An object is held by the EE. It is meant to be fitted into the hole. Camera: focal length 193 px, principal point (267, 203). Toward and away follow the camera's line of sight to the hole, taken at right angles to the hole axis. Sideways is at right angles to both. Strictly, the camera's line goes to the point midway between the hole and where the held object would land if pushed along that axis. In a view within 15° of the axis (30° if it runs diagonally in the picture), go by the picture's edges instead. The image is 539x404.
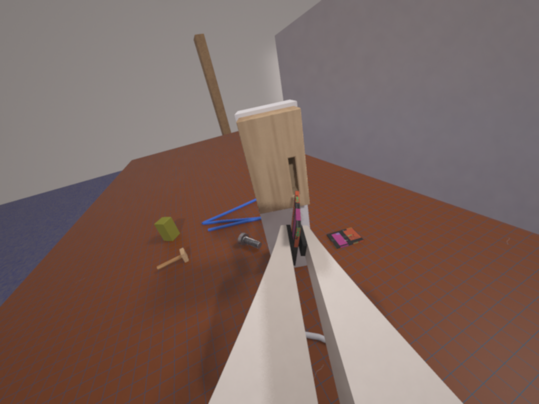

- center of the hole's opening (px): (294, 177)
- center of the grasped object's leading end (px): (294, 208)
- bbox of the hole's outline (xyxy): [287, 157, 299, 195]
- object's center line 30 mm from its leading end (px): (295, 244)
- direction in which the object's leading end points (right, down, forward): [0.11, -0.53, 0.84]
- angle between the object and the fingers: 7°
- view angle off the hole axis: 25°
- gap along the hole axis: 20.7 mm
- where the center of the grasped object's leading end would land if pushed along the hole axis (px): (289, 192)
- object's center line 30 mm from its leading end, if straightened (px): (306, 243)

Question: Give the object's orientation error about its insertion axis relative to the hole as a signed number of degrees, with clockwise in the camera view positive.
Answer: 13°

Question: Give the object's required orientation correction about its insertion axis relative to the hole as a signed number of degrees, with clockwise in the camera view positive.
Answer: -13°

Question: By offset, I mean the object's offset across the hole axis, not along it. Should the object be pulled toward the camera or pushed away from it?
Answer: pulled

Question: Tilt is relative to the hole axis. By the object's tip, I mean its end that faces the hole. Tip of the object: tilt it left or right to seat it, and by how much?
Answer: Left by 10°

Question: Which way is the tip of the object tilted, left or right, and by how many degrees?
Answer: Right, 10 degrees
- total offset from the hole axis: 11.4 mm
